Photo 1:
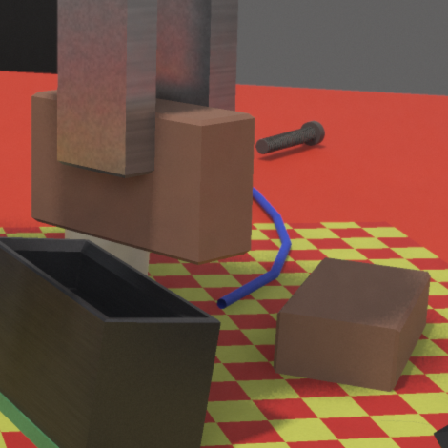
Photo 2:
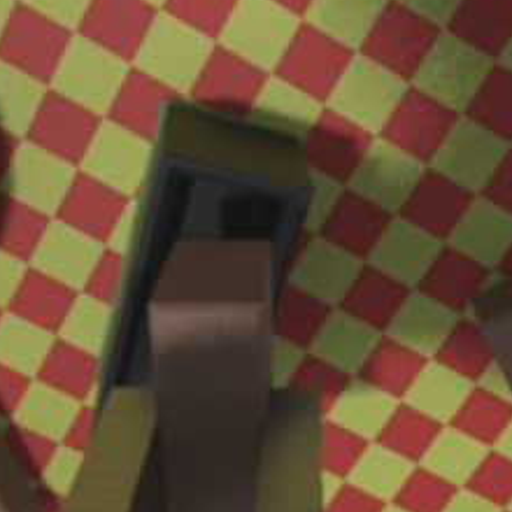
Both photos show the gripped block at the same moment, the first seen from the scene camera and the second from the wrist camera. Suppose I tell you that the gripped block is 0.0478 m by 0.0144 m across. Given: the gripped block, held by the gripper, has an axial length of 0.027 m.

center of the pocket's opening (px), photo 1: (96,275)
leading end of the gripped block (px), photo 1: (136,237)
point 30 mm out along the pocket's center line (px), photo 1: (118,128)
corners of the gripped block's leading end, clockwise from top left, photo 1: (37,221), (82,212), (244,254), (198,265)
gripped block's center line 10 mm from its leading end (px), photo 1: (137,187)
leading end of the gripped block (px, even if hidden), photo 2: (228,382)
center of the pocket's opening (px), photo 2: (194,334)
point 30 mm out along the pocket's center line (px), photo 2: (194,433)
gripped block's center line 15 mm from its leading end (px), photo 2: (219,427)
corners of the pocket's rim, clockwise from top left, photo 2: (179,178), (287,205), (207,469), (108,451)
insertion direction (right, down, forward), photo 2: [-0.11, -0.42, 0.90]
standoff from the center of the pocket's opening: 9 mm
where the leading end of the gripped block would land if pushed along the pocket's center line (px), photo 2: (226,356)
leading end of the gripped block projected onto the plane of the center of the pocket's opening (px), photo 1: (130,279)
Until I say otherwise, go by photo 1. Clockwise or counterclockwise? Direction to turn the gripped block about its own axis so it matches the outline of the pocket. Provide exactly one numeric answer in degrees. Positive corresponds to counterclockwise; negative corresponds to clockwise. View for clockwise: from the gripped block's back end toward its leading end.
-17
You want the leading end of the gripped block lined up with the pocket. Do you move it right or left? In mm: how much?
7 mm left
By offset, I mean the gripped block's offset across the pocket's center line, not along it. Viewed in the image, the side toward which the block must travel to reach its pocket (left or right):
Left
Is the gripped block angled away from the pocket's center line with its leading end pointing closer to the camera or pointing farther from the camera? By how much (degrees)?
1° farther
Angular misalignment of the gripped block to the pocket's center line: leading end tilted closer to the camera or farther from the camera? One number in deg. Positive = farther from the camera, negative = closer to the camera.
1
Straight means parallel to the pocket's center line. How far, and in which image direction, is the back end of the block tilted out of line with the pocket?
8° to the left
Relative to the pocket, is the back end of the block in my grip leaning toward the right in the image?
No
